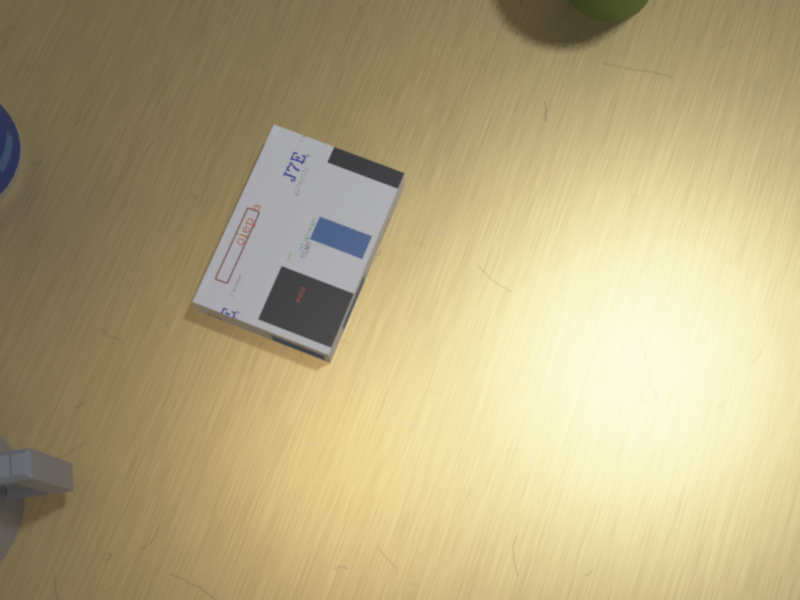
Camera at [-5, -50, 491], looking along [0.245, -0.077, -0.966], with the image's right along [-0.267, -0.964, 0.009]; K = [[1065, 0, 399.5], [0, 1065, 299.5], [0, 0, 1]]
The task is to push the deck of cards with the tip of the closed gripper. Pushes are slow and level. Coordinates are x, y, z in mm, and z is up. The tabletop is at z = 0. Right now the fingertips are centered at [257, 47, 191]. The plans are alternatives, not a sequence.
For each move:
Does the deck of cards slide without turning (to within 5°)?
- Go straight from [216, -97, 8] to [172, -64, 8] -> Yes
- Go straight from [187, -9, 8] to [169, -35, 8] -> Yes
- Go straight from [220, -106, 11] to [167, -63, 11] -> Yes
